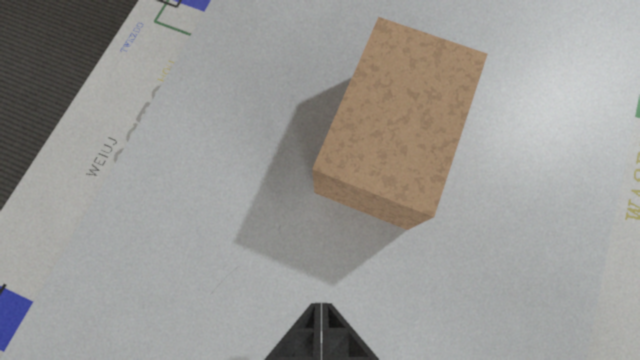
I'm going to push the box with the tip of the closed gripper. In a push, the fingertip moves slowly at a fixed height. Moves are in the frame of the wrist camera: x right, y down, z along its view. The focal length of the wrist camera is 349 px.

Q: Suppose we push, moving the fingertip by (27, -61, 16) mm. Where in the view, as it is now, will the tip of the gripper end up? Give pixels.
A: (385, 154)

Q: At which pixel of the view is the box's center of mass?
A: (393, 129)

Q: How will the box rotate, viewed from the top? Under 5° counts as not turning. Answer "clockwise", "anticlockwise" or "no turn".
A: no turn

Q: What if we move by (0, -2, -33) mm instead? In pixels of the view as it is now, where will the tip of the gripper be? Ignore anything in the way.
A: (321, 352)

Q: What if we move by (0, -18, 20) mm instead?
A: (321, 254)

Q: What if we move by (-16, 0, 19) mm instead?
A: (283, 297)

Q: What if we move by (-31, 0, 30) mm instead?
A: (255, 288)

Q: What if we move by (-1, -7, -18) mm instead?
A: (319, 312)
